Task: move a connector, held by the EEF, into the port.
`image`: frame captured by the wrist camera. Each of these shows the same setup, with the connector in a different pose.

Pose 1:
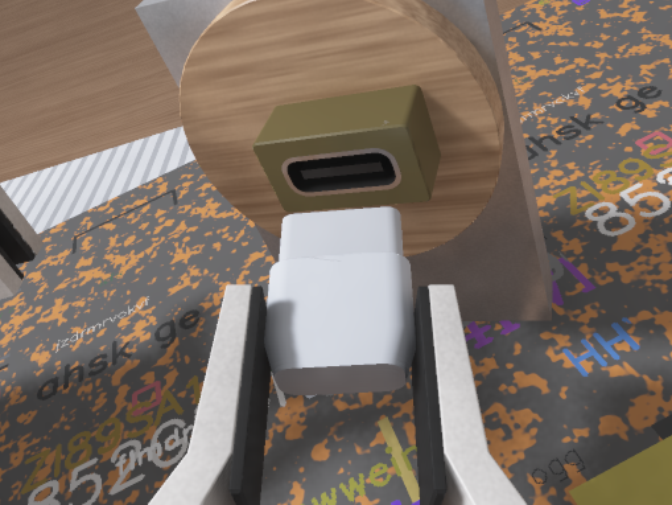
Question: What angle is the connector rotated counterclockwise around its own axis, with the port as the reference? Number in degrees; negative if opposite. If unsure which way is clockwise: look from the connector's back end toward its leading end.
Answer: -13
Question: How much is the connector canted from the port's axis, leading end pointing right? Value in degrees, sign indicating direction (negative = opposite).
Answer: -16

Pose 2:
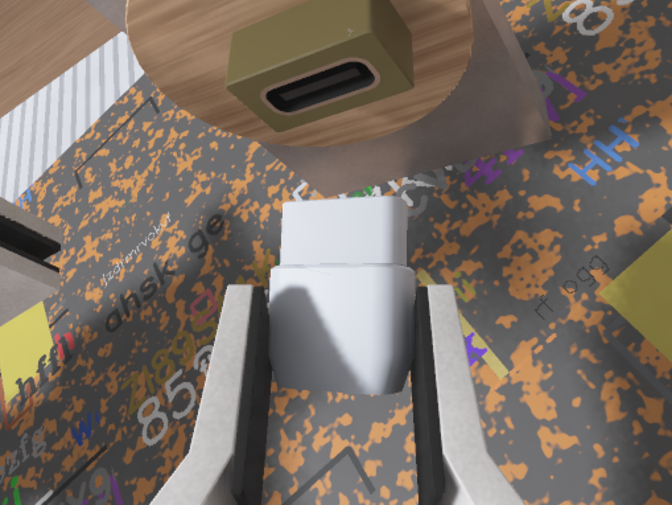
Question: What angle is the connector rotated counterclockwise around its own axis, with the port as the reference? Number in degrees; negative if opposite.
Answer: -5
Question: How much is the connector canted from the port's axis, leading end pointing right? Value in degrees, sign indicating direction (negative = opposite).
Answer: 0
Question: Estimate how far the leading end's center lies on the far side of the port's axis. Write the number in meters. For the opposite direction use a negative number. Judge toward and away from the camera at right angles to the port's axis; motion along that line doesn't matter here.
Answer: -0.0032

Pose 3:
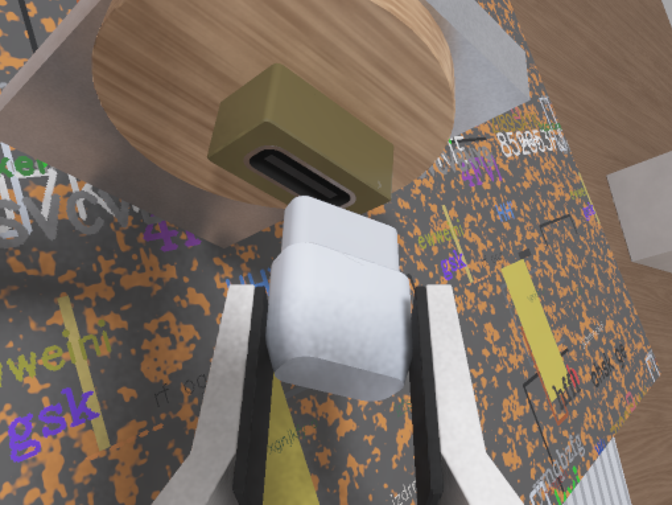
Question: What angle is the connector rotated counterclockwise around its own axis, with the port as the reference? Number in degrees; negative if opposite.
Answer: 15
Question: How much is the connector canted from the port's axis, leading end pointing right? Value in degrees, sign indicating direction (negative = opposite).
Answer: -4
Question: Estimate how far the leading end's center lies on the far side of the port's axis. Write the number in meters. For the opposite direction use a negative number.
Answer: -0.0022

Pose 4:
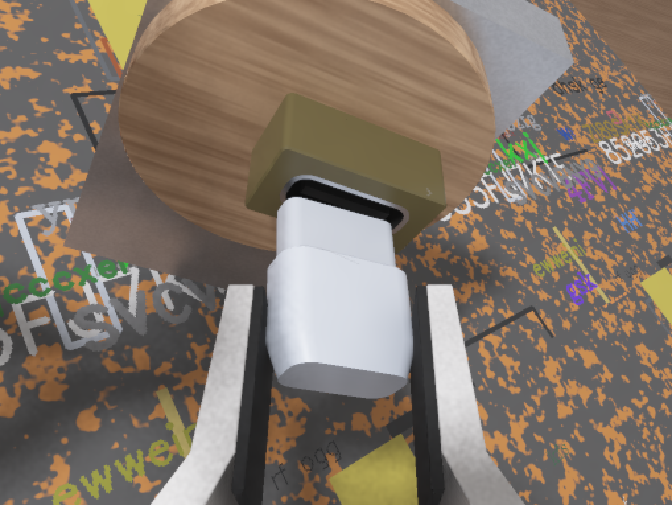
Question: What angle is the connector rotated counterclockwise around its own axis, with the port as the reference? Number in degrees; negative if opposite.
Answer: 0
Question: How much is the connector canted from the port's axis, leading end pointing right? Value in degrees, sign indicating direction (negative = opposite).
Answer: -3
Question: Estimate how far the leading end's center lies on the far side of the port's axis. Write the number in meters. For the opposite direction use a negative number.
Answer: 0.0017

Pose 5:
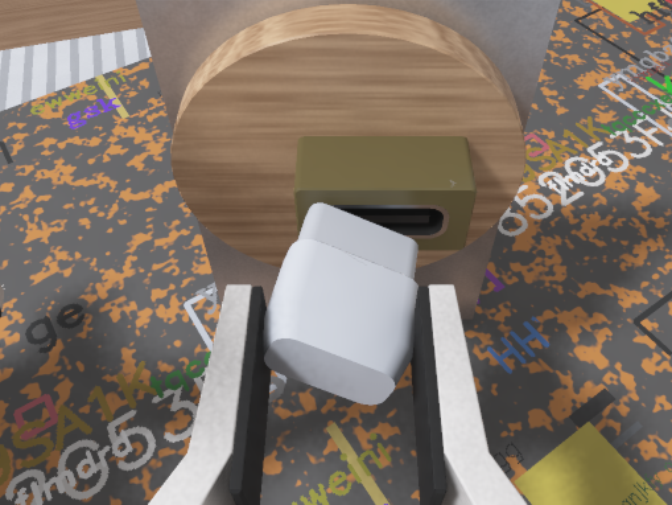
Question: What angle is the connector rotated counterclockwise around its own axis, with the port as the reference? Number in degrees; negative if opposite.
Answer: -20
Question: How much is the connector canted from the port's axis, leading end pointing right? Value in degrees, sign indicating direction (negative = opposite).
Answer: 10

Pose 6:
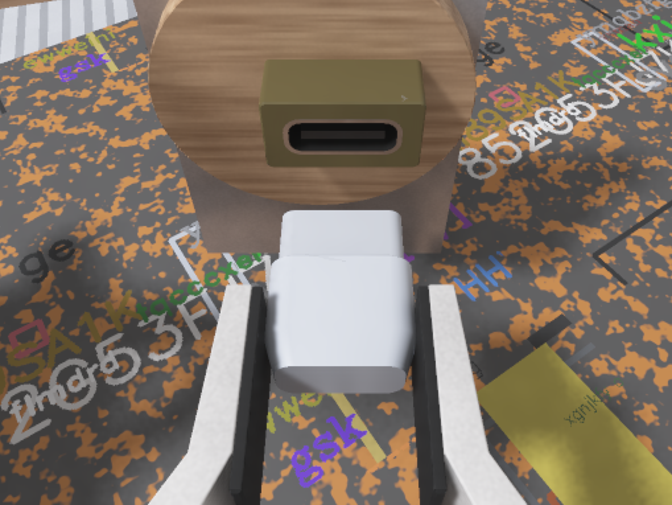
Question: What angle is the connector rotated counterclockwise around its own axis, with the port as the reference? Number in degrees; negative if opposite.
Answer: 0
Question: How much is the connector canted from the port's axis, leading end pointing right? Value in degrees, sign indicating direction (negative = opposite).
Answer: 0
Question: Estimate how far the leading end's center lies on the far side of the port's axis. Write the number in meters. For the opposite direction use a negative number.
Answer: 0.0000

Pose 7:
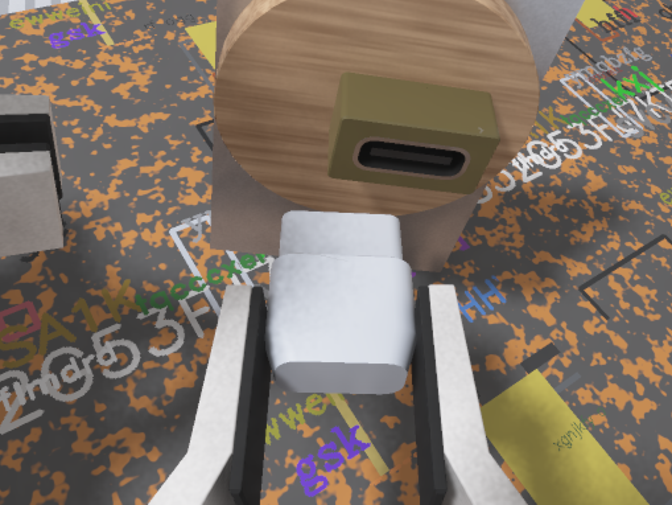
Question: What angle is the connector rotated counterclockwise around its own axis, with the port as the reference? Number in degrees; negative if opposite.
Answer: 6
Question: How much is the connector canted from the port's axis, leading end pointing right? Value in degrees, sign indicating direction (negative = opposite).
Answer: -1
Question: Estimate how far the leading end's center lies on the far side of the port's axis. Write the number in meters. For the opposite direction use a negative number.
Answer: -0.0045
